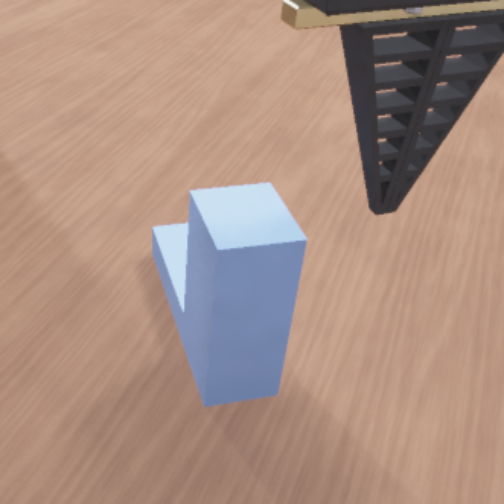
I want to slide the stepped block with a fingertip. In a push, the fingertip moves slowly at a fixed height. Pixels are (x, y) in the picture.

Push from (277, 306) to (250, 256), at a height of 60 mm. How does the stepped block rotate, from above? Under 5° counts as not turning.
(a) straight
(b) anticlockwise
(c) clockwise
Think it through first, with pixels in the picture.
In the picture, it goes mostly up.
The center of mass is at (223, 291). Projected to the push's height, it's at (231, 219).
The push's line passes through the center of mass.
Pushing up, through the center of mass, slides it with almost no turn.
Answer: a
